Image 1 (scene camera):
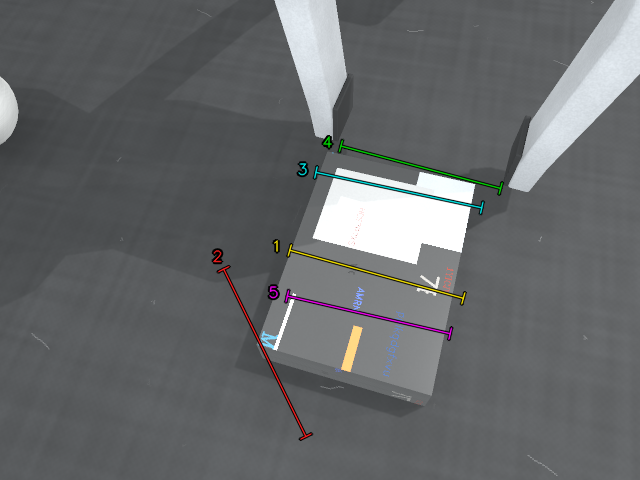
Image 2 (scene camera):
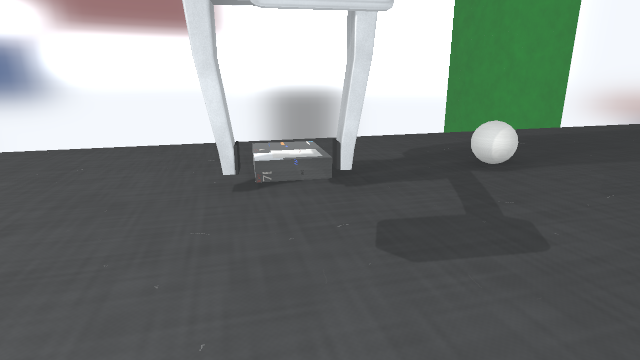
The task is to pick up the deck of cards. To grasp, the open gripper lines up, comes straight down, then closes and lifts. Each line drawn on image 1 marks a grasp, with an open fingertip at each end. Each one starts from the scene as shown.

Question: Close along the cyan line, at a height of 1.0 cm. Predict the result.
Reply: It's held firmly, and lifts cleanly.

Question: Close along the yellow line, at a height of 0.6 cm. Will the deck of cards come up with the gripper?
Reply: Yes
